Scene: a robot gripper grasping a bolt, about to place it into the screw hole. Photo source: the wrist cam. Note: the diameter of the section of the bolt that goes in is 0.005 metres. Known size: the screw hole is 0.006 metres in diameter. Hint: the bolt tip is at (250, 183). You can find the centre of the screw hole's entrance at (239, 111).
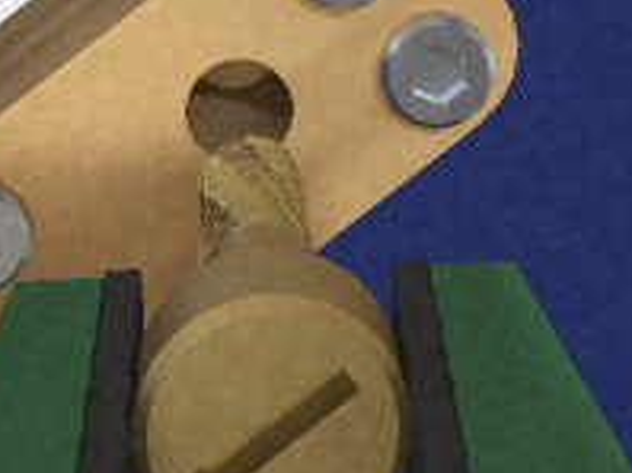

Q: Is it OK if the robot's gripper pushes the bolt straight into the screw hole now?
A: Yes. It's lined up and straight, so slide it straight in.
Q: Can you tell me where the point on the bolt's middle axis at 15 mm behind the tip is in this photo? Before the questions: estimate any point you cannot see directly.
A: (261, 305)
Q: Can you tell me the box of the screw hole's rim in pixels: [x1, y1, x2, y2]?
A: [185, 58, 293, 163]
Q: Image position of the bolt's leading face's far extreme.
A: (254, 231)
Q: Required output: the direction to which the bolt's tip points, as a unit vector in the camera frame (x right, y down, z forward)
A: [-0.07, -0.10, 0.99]
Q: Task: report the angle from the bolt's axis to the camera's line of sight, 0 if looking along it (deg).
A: 19
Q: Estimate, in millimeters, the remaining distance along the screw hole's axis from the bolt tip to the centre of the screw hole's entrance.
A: 12.5 mm
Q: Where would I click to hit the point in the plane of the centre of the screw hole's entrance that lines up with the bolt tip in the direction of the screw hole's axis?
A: (242, 107)
